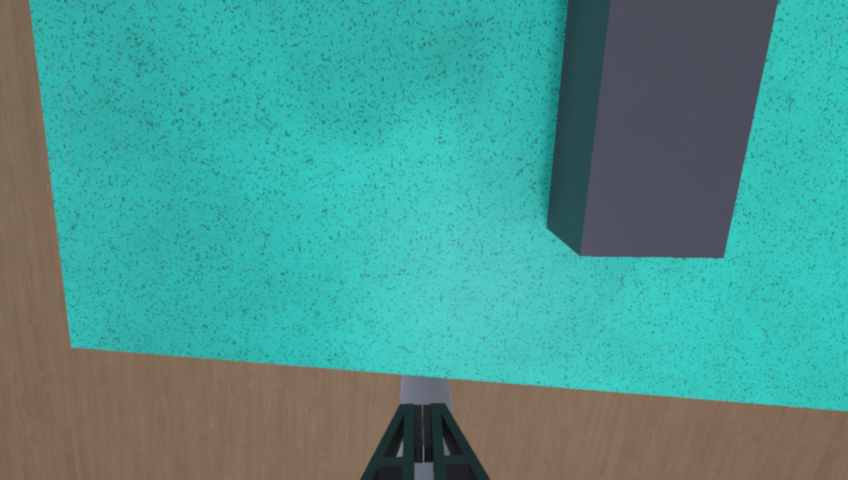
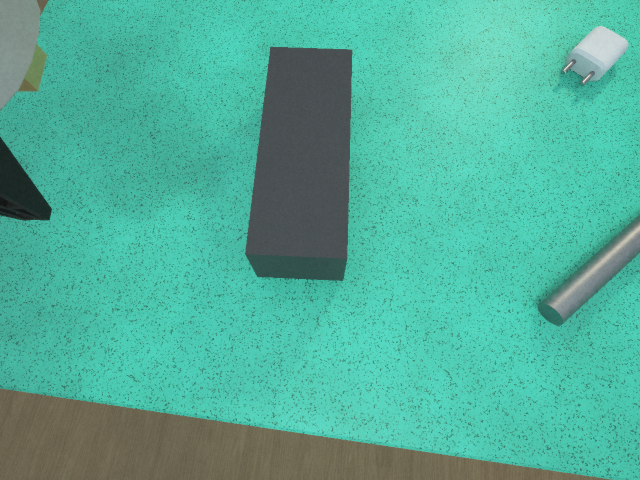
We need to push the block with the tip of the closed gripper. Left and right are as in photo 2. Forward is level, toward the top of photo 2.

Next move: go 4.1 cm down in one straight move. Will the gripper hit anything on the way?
No.
